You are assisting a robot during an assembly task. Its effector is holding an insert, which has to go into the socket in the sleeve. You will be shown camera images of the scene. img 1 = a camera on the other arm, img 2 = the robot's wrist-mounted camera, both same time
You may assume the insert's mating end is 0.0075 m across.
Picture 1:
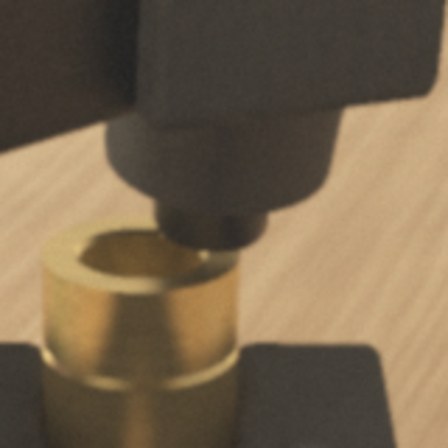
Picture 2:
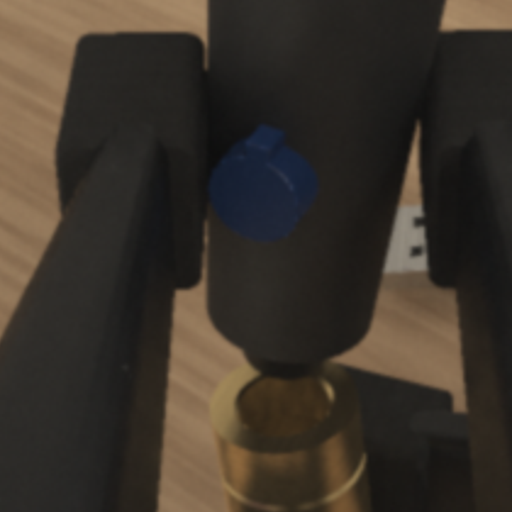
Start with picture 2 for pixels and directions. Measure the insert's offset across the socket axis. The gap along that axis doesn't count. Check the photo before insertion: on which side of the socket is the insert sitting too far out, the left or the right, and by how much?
The right, 1 mm
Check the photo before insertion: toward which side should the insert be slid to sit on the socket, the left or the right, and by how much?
The left, 1 mm
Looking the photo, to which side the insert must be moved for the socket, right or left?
Left
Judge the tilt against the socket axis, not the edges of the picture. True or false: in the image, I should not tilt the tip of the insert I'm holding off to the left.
True
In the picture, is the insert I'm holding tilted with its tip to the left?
Yes
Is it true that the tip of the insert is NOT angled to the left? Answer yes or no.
no
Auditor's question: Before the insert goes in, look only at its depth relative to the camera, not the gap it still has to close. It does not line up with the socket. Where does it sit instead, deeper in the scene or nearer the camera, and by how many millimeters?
Deeper in the scene, 5 mm
